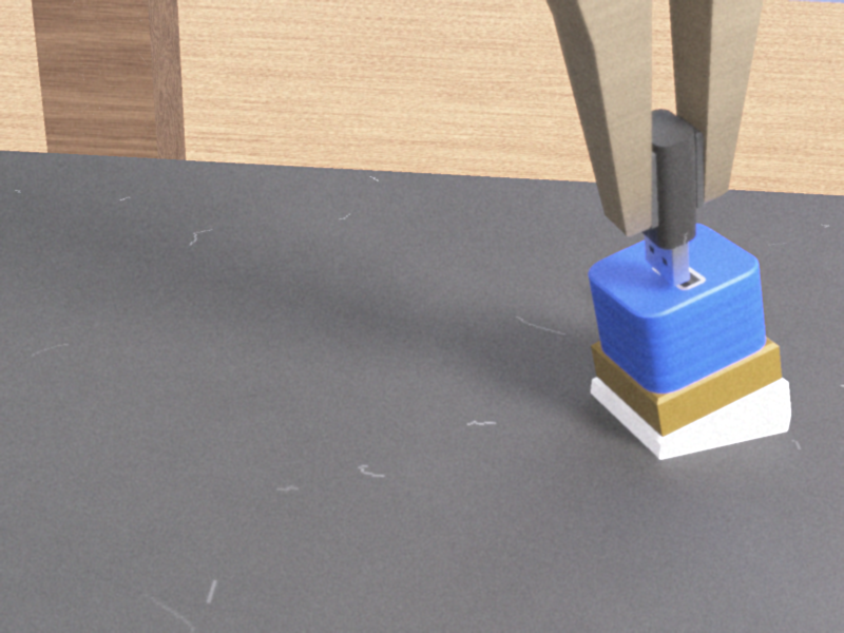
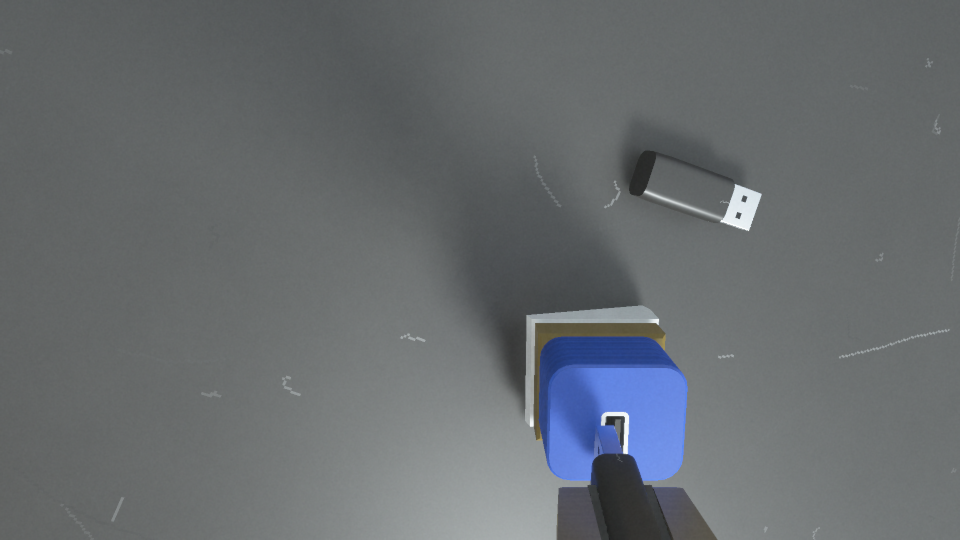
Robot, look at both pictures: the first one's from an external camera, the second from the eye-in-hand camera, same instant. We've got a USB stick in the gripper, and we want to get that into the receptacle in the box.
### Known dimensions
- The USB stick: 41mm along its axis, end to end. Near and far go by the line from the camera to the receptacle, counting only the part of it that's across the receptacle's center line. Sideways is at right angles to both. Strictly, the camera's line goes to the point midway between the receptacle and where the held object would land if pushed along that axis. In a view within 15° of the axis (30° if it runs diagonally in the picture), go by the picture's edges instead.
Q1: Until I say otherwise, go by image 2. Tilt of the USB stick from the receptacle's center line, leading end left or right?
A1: Right
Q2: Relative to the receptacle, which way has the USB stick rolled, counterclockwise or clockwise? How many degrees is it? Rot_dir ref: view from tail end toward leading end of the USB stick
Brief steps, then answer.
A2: Across its leading end, its midline runs from (594, 445) to (612, 445)
Matched to the receptacle, that would run from (594, 445) to (612, 445)
So it's rolled about 0°
Final answer: 0°
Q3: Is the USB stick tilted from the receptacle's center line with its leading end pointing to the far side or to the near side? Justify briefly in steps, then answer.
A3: Leading end at (603, 445)
30 mm back along its center line: (628, 534)
If it were straight, that would be at (629, 514)
The difference has a component of 20.3 px to the far side
At about 4.48 px/mm, that's 20.3 / 4.48 = 4.5 mm
Its tail end leans asin(4.5 / 30) = 9° that way, so its leading end points to the near side
Final answer: Near side
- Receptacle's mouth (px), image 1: (678, 273)
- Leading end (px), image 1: (667, 270)
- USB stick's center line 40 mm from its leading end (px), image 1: (662, 129)
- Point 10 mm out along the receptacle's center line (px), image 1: (673, 238)
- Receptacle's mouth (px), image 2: (614, 439)
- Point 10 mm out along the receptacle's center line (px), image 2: (622, 458)
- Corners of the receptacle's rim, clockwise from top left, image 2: (605, 415), (625, 415), (622, 462), (603, 462)
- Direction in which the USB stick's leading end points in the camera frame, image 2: [0.00, -0.36, 0.93]
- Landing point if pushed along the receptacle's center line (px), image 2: (601, 440)
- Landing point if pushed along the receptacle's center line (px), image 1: (668, 279)
